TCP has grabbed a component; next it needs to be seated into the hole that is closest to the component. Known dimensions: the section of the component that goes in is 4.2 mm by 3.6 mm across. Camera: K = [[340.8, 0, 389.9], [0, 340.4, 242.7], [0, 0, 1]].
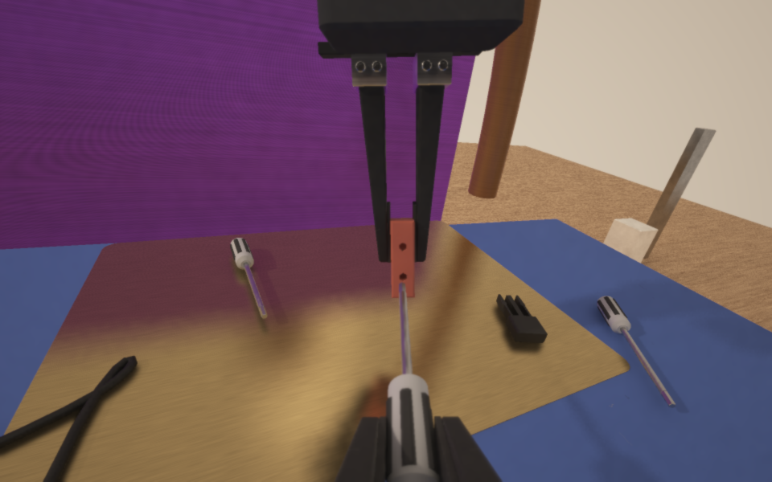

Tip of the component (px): (402, 285)
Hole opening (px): (403, 277)
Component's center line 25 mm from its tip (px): (403, 309)
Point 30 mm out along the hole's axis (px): (405, 291)
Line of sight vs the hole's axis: 14°
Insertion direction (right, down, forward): [0.00, -0.15, 0.99]
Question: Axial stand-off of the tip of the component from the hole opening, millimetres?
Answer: Can't tell exactly when looking along the axis: about 0 to 19 mm. A look from the side would settle it.
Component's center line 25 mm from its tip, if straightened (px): (403, 299)
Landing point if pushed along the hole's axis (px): (401, 280)
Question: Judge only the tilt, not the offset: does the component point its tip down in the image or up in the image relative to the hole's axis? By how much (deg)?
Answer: 13° up
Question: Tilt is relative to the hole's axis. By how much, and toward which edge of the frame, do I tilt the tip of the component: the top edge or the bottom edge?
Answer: 13° toward the bottom edge
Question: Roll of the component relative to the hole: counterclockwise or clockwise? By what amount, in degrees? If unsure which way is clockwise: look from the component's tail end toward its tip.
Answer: Unclear from this view: probably between 12° clockwise and 22° counterclockwise. I'd look again from closer, or from another side.
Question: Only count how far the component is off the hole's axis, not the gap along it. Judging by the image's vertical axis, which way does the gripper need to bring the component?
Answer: Up
